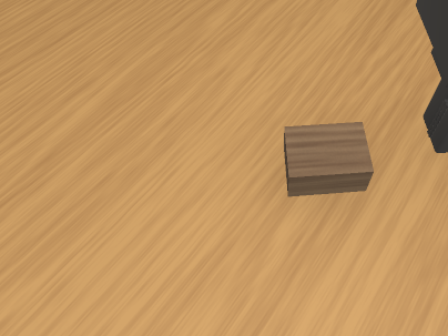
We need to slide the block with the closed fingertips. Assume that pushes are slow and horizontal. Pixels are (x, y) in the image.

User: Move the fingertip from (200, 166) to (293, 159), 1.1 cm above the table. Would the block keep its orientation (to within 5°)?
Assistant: Yes
